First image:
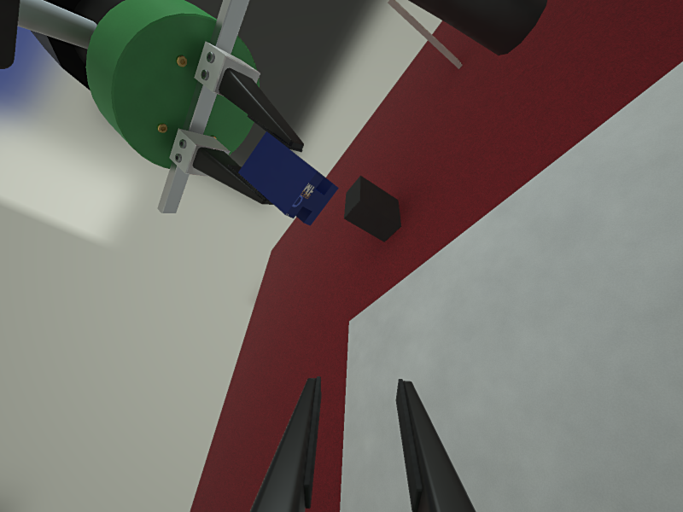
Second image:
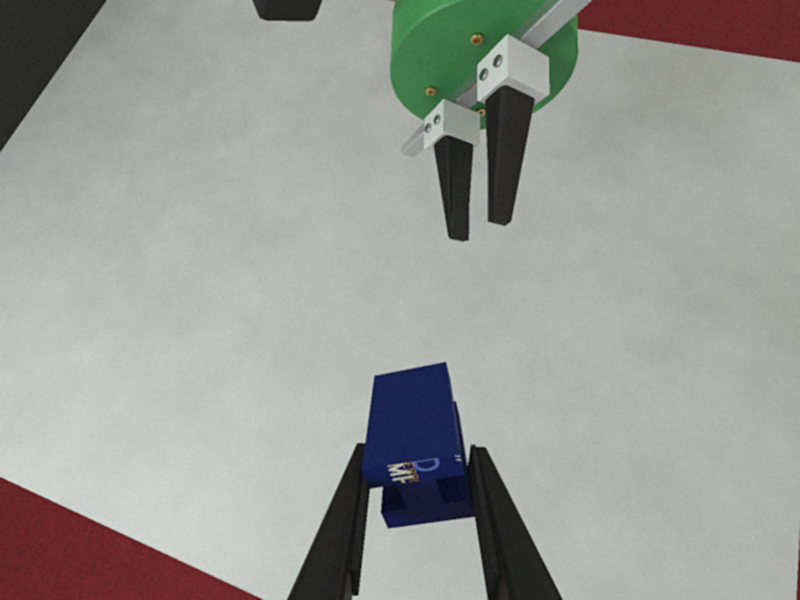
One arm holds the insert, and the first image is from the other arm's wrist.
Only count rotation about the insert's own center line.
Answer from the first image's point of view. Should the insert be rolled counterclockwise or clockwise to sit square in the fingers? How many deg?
Counterclockwise, 15°
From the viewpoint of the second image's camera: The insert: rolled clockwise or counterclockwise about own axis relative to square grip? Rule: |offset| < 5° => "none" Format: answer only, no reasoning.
Counterclockwise
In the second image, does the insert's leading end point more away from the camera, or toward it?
Away
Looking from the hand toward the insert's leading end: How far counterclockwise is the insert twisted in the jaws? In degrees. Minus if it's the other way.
15
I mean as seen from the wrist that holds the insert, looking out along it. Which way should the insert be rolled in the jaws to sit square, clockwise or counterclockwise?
Clockwise
